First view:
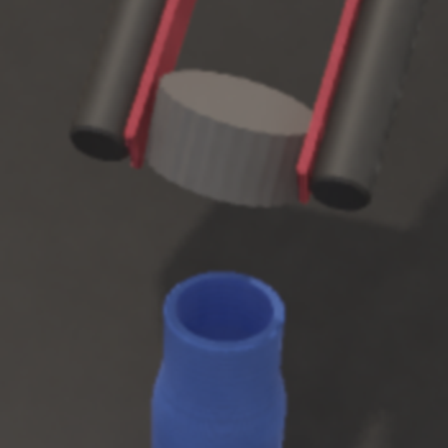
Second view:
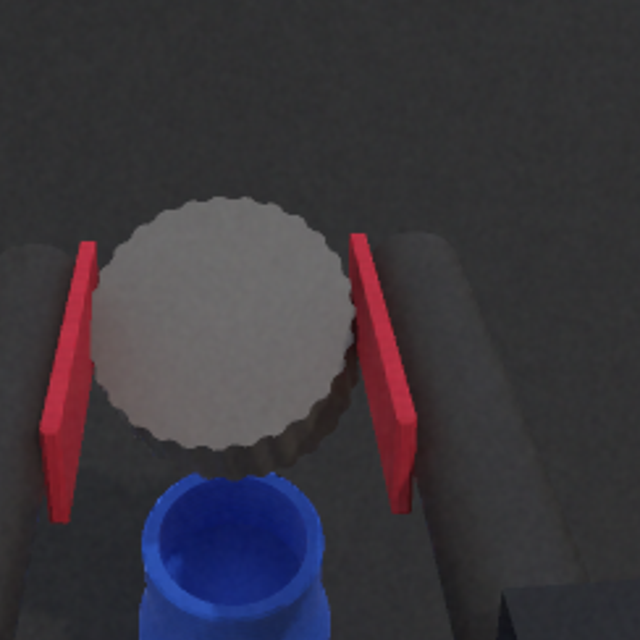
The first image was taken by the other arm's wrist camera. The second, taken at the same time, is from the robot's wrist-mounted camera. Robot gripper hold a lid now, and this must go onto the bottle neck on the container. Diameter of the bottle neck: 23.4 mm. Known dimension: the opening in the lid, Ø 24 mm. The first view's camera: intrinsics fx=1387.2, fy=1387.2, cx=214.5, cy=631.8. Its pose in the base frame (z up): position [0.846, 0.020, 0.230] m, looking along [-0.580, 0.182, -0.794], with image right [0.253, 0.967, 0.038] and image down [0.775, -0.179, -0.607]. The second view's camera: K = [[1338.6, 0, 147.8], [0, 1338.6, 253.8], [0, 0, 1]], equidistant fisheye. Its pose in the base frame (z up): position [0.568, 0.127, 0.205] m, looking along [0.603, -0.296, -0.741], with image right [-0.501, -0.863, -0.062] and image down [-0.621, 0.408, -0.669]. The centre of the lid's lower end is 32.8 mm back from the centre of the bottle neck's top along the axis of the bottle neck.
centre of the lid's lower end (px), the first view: (222, 172)
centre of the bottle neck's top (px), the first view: (224, 309)
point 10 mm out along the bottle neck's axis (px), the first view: (226, 266)
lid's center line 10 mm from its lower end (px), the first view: (237, 115)
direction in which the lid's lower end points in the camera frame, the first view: [-0.24, 0.77, 0.59]
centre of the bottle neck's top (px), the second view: (232, 539)
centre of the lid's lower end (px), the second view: (234, 359)
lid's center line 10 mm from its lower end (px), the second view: (221, 326)
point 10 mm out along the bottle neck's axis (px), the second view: (231, 498)
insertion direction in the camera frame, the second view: [0.06, 0.67, 0.74]
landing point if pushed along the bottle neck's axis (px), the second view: (237, 512)
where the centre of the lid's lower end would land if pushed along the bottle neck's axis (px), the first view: (215, 321)
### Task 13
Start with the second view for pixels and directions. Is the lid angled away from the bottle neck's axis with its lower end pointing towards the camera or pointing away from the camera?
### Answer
away
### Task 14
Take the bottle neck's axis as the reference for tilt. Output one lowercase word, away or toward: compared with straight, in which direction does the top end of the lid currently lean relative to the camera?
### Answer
toward
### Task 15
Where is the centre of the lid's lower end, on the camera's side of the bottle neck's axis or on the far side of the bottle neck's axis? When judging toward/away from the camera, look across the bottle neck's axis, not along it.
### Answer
far side
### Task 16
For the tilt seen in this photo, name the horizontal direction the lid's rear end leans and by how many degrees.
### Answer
Left, 7.3°
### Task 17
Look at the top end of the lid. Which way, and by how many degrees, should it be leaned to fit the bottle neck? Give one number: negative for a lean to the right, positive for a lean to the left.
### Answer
-7.3°
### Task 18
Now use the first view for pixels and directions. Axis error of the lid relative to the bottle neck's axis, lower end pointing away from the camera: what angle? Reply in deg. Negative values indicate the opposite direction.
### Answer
-15.3
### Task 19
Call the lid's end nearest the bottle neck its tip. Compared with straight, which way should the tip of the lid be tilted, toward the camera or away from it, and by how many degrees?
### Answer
Away from the camera, 15.3°
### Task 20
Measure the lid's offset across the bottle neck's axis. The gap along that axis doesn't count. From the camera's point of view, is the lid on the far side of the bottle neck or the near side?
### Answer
The near side
